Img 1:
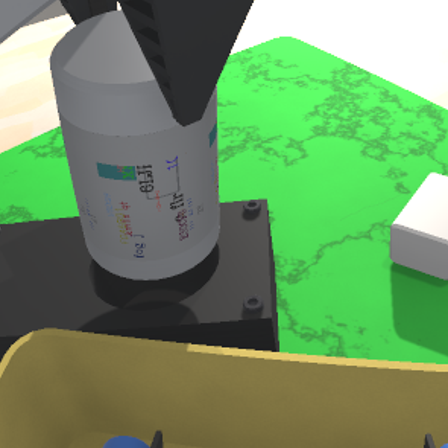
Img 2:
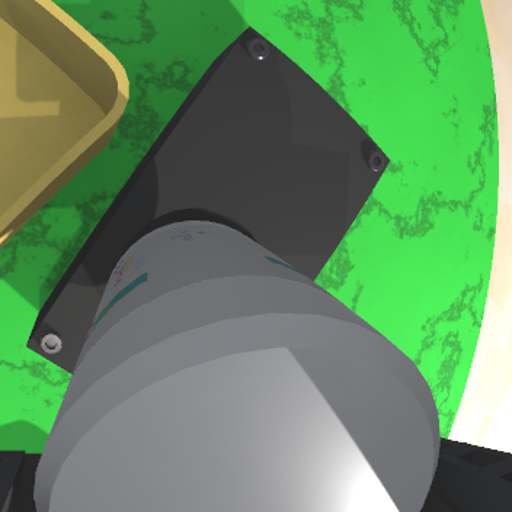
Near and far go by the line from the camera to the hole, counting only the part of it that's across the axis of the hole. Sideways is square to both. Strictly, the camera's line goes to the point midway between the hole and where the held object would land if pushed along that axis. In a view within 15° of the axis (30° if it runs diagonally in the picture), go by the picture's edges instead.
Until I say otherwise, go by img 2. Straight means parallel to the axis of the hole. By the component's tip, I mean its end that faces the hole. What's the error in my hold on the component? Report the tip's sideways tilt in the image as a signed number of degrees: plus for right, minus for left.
8°
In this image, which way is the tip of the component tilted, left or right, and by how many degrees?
Right, 8 degrees
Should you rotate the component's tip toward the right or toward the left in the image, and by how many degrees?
Toward the left, 8°
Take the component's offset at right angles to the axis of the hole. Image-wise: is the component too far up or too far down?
Too far down
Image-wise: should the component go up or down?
Up
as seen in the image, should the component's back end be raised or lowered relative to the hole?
it should be raised.
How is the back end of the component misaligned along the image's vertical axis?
Tilted down
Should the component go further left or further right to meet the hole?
right
